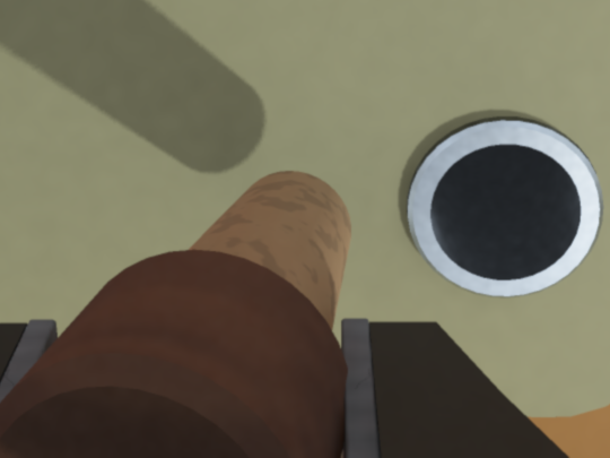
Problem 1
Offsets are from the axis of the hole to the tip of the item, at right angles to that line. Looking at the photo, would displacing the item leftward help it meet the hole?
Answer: No
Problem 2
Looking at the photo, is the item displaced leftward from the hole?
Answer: Yes
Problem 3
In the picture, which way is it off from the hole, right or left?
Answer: left
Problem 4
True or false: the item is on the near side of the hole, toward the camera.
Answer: True
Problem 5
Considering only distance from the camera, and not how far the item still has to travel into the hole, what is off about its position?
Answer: It is too close to the camera
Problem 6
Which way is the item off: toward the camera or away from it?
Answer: Toward the camera, 2 mm.
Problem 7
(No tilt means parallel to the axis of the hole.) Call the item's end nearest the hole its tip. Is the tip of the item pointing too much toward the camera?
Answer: No
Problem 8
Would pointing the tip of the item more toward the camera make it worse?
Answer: No
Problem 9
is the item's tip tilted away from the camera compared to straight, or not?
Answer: yes
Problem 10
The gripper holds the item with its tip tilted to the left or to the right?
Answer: The tip is tilted to the right.
